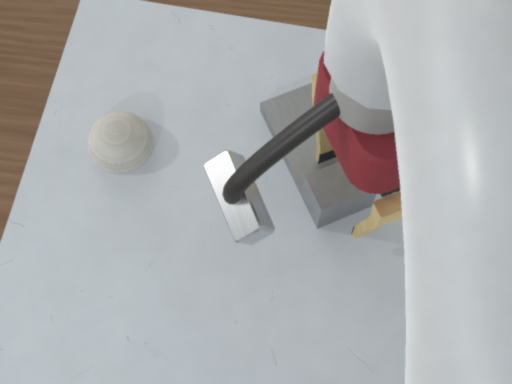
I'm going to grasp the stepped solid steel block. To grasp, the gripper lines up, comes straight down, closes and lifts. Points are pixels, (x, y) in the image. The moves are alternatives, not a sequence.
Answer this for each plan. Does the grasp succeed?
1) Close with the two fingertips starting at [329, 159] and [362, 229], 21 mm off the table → Yes
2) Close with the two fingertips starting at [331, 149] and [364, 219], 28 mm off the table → Yes
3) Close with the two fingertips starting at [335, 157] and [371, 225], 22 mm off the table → Yes
